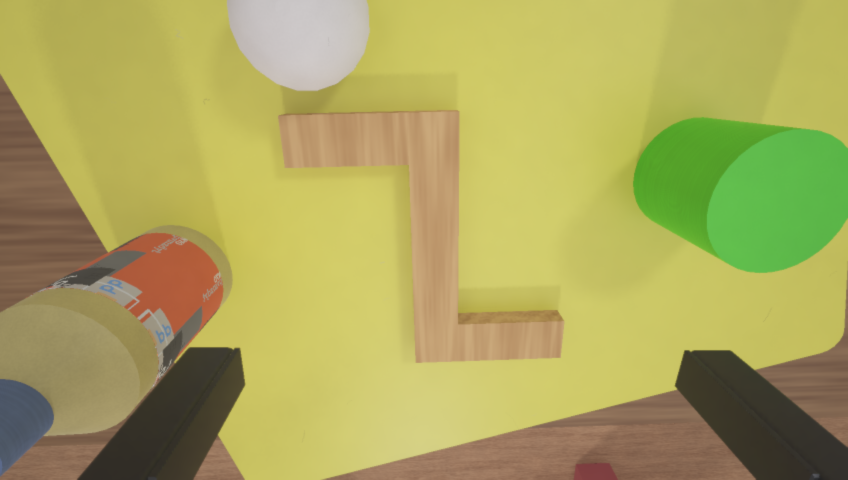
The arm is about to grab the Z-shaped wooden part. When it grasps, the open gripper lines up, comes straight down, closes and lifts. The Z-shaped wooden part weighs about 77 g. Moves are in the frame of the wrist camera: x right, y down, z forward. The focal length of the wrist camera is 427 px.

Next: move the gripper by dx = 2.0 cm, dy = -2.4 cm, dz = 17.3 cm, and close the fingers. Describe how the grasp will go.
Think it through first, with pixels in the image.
Open fingertips: [391, 245] and [546, 248]
Their height above the table: 0.7 cm
Way in: clear.
The fingers overlap it by 0.8 cm from their tips.
Width at the pads: 2.8 cm
Once gripped, the pads press on it head-on.
Weight: about 77 g
Center of mass: [434, 246], 0.1 cm horizontally from the middle of where it's gripped
The pads can hold that.
Answer: It's held firmly, and lifts cleanly.
